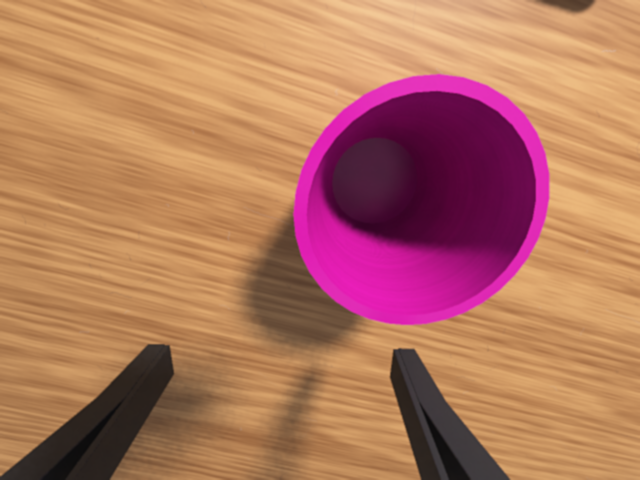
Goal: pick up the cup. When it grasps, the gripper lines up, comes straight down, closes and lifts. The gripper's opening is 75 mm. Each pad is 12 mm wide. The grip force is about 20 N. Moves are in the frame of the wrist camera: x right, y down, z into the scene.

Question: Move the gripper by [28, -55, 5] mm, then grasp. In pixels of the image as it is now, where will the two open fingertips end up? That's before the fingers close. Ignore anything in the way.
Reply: [257, 198] and [464, 204]

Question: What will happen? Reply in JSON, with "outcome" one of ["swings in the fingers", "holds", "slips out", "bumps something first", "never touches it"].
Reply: {"outcome": "bumps something first"}
